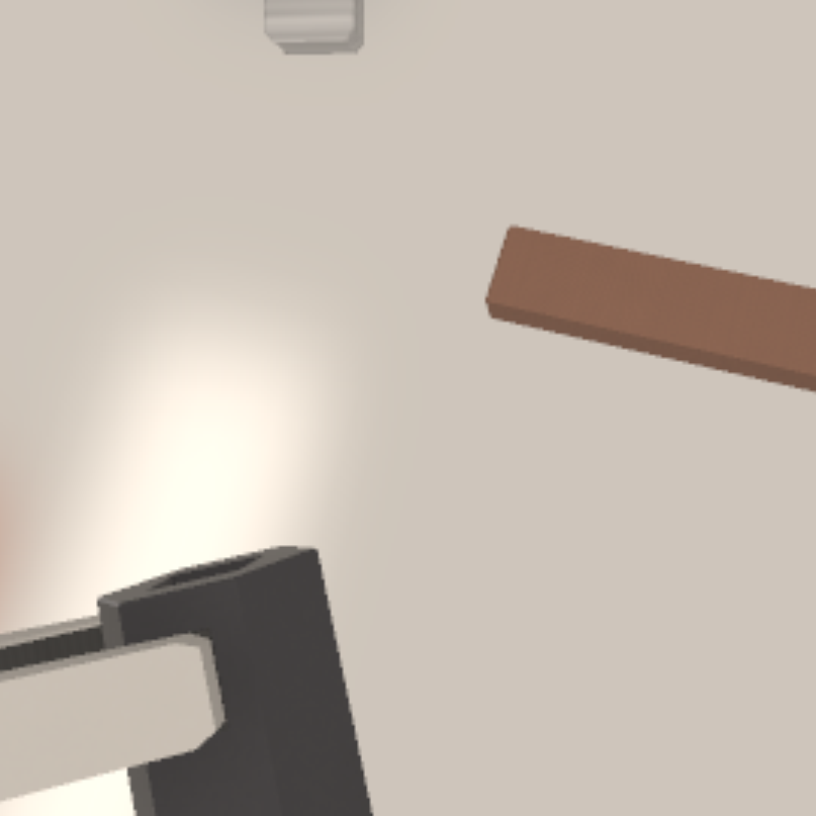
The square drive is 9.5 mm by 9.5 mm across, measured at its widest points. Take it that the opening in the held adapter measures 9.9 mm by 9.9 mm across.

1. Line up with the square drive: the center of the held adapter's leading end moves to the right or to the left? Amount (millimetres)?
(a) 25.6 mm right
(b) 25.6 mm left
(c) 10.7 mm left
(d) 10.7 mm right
d
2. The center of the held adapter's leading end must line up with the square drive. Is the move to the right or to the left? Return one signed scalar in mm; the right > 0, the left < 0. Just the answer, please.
10.7
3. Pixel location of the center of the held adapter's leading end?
(205, 572)
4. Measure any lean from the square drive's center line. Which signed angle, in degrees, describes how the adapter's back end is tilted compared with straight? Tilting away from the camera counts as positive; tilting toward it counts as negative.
-3°
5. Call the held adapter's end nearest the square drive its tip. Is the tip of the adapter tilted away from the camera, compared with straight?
Yes
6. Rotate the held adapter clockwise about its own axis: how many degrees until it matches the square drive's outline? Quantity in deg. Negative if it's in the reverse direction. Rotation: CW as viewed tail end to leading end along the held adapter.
3
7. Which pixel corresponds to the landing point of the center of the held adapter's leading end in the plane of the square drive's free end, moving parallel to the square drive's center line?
(214, 50)
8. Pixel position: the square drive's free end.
(315, 48)
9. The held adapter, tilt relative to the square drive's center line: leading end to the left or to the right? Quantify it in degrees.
12° left
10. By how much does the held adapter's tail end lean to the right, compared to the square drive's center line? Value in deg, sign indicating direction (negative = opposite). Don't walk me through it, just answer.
12
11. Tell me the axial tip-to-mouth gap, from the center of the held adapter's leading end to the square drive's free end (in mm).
53.6
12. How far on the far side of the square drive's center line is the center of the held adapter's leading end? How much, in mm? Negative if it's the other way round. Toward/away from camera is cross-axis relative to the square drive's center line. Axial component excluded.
2.4
